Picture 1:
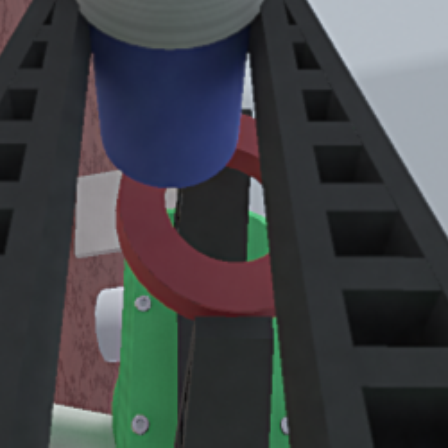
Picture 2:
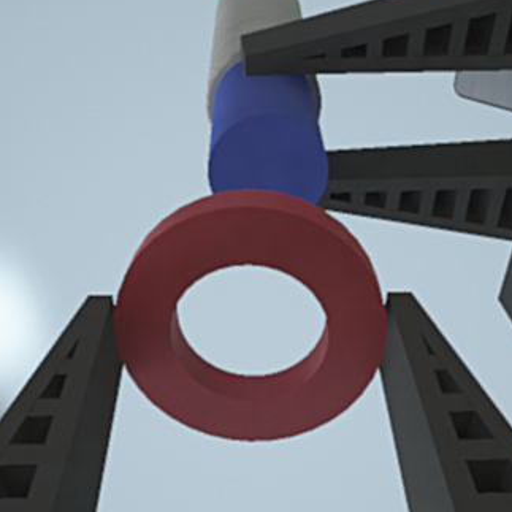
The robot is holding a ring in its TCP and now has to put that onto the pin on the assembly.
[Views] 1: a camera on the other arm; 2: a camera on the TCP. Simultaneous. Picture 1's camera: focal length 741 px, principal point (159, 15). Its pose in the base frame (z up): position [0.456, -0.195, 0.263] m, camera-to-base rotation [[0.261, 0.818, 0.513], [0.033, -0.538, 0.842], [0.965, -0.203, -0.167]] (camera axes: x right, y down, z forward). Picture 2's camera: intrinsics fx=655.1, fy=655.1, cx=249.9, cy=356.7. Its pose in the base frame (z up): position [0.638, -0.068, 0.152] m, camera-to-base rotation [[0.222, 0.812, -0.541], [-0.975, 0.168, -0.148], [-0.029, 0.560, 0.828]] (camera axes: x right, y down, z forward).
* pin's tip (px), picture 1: (169, 128)
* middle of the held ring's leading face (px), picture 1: (227, 201)
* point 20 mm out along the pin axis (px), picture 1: (169, 190)
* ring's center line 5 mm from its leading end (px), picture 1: (223, 212)
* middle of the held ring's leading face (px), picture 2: (251, 314)
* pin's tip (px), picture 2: (267, 174)
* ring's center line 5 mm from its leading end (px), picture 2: (250, 328)
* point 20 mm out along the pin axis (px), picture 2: (270, 225)
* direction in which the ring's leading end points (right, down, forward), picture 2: [0.05, -0.55, 0.84]
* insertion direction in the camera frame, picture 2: [-0.01, -0.66, 0.75]
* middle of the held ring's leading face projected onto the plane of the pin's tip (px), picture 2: (250, 227)
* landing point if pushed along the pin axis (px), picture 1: (237, 112)

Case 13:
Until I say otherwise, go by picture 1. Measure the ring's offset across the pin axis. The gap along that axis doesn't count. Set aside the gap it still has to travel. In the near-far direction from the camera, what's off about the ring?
It's too far from the camera.

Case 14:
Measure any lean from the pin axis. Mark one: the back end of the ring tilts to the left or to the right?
left

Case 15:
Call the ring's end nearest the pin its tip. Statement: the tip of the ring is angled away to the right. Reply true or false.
true

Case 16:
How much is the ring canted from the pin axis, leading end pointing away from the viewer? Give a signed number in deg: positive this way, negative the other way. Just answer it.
-2
